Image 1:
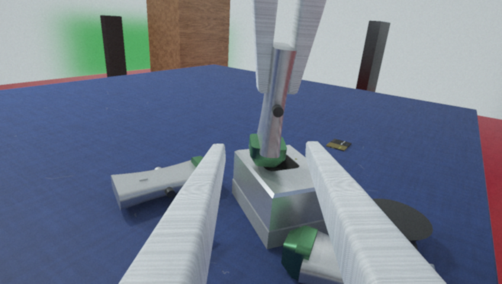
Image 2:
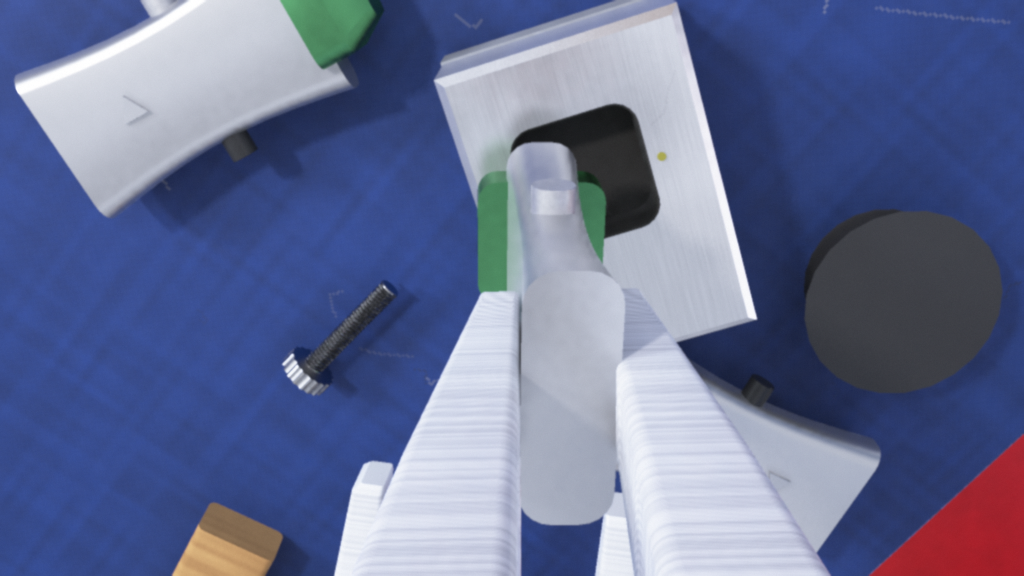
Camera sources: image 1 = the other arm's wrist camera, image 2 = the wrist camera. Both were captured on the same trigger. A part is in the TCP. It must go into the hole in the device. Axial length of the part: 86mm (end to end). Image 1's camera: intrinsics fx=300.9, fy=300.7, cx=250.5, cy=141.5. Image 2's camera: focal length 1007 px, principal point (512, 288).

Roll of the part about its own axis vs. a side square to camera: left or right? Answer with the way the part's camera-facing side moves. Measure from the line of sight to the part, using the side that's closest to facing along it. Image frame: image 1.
Right

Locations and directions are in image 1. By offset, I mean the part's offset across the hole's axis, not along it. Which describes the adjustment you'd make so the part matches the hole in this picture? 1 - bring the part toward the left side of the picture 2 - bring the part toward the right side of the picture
2

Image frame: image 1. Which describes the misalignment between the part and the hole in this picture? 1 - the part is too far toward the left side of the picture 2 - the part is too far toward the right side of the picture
1

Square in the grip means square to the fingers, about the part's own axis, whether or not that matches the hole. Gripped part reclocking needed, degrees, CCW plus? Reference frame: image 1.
+2°

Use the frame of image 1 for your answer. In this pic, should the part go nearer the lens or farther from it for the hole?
Farther

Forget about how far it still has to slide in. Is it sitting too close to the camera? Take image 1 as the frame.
Yes

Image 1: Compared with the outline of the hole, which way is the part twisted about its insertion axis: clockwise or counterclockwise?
It's twisted clockwise.

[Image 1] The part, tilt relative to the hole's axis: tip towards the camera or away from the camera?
Away

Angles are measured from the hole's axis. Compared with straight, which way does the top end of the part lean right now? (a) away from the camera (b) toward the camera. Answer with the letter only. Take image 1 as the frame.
b

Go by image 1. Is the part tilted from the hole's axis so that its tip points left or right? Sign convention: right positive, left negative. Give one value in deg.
-3

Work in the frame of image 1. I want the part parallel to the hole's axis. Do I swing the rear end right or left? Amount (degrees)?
Left, 3 degrees

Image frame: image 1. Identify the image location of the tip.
(265, 161)

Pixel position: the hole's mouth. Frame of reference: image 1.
(277, 161)

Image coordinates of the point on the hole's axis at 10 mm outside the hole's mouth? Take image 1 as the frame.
(278, 150)

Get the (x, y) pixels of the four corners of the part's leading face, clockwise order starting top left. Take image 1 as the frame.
(253, 156), (274, 157), (276, 167), (255, 166)

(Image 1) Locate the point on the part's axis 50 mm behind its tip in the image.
(274, 98)

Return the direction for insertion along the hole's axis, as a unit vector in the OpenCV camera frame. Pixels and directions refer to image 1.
[-0.06, 0.92, 0.38]

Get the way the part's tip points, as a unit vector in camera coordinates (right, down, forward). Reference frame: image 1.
[-0.11, 0.91, 0.41]

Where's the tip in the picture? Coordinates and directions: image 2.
(536, 217)

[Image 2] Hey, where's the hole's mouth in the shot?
(585, 179)

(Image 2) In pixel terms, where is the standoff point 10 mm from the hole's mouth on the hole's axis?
(588, 190)

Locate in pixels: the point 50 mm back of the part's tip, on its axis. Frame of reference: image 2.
(552, 306)

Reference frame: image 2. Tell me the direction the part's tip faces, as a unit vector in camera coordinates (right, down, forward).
[-0.03, -0.38, 0.93]

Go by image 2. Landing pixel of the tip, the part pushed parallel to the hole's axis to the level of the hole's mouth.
(536, 213)

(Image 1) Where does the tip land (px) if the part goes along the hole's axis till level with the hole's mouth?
(264, 165)

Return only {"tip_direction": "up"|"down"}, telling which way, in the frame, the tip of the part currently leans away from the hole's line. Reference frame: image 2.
{"tip_direction": "up"}
